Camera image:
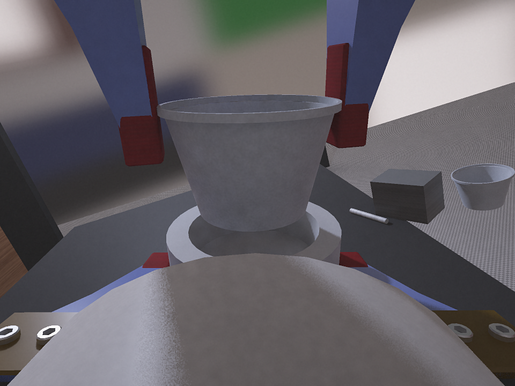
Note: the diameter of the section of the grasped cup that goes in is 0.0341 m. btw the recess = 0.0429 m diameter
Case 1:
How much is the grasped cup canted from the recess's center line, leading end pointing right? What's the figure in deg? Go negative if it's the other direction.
0
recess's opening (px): (253, 225)
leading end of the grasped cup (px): (253, 206)
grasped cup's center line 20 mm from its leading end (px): (251, 145)
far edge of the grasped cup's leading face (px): (252, 188)
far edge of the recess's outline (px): (252, 200)
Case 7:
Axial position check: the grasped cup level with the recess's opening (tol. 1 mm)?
no
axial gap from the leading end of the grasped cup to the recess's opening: 6.9 mm
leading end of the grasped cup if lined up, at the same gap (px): (253, 206)
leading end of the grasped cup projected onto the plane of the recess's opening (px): (253, 225)
